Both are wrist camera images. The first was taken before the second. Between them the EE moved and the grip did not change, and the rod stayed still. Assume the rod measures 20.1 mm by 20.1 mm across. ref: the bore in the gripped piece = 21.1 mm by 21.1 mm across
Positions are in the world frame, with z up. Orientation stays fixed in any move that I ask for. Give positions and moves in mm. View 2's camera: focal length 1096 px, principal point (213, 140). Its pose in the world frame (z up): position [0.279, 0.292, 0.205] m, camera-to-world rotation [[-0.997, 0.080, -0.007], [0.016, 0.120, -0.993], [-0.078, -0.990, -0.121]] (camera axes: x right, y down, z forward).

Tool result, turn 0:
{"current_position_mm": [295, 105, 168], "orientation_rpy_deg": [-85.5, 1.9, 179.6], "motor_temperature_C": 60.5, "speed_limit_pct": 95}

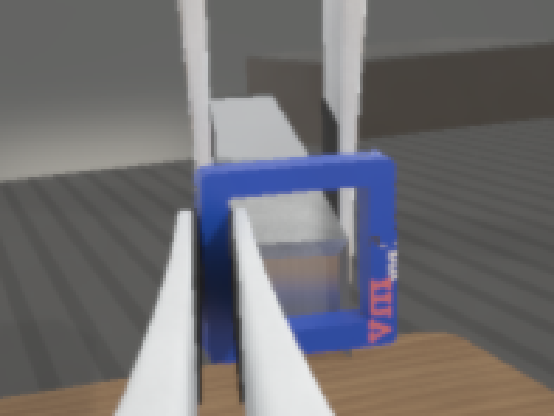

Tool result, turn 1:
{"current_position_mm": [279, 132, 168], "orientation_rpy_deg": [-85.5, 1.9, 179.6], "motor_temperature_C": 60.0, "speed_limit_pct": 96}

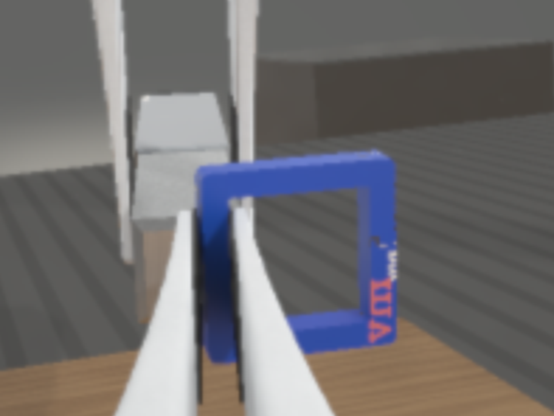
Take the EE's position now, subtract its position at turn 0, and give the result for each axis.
[-16, 27, 0]
